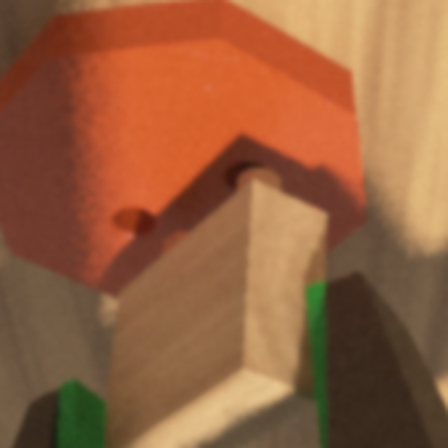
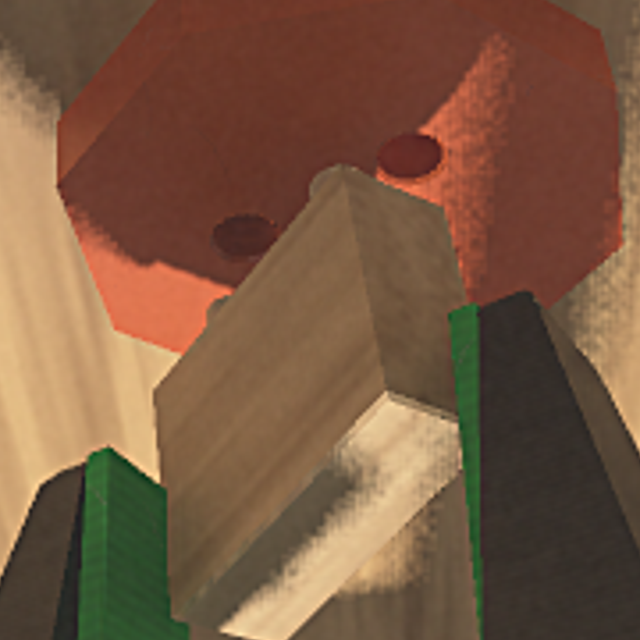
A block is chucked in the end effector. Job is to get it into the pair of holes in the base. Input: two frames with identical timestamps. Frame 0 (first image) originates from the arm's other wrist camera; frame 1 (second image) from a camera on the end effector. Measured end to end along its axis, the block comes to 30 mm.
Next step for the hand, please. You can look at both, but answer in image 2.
Tilt the block's rear end 3 degrees left and 4 degrees to the far side, pivoting on its leading end. Roll it 24 degrees clockwise, as seen from its rear end. Move the block 4 mm right and 2 mm to the near side. Then push it straight in.
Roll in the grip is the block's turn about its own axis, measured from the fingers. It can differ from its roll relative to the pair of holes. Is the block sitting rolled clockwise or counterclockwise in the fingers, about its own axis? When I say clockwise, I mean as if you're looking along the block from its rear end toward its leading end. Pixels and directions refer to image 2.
Counterclockwise
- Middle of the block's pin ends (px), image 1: (220, 210)
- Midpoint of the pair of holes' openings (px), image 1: (189, 201)
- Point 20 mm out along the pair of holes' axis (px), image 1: (183, 334)
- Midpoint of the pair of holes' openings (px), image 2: (327, 200)
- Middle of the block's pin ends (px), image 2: (284, 247)
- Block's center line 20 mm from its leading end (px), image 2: (313, 427)
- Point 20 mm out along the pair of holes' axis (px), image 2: (349, 386)
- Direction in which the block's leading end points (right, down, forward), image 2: [-0.16, -0.73, 0.66]
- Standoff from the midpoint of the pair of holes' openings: 3 mm
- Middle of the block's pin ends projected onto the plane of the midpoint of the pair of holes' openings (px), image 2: (281, 219)
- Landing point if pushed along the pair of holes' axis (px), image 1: (220, 190)
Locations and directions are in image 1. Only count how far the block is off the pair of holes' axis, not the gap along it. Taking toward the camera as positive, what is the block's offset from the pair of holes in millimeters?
2 mm
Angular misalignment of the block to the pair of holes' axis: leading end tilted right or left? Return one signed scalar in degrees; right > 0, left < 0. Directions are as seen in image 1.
2
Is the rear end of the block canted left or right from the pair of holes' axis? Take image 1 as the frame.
Left
